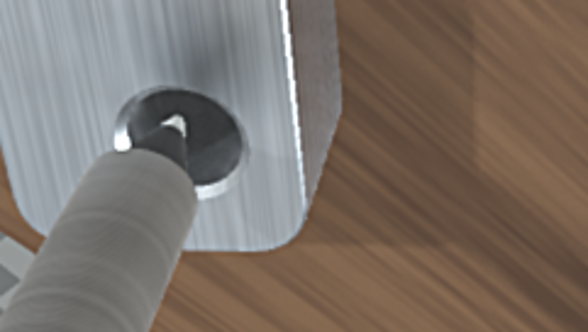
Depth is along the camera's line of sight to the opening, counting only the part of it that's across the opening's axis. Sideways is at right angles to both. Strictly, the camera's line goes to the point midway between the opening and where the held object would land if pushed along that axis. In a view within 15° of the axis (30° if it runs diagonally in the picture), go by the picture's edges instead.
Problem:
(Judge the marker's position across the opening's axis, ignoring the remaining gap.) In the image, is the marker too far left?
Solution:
Yes
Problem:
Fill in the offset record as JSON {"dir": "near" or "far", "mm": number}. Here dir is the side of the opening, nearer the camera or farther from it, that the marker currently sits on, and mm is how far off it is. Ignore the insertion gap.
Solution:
{"dir": "near", "mm": 3}
